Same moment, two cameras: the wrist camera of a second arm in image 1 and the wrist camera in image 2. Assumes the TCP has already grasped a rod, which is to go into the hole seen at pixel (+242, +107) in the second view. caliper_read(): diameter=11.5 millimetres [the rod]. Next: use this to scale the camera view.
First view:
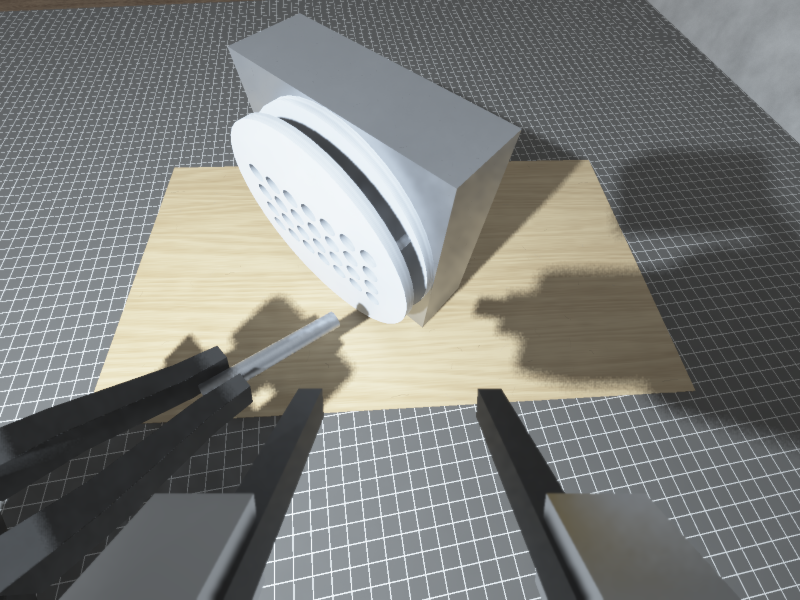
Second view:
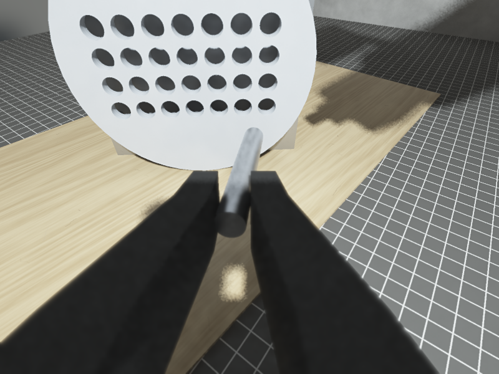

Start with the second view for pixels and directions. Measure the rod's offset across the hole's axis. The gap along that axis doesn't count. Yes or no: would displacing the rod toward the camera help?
Yes

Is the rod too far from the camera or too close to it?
Too far from the camera, by 6.5 mm.

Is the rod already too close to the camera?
No

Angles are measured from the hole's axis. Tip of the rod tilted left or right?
Right

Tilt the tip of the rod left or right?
Left

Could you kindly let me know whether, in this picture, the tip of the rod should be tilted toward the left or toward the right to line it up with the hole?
The tip should be tilted toward the left.

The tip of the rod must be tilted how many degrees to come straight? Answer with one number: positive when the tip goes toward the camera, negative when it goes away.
+12°

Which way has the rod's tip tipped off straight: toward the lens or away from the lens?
Away from the lens, by 12°.

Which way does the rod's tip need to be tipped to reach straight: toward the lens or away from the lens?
Toward the lens, by 12°.

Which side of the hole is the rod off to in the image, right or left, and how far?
Right, 4.7 mm

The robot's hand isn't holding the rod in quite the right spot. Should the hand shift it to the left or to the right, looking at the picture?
It should shift it to the left.
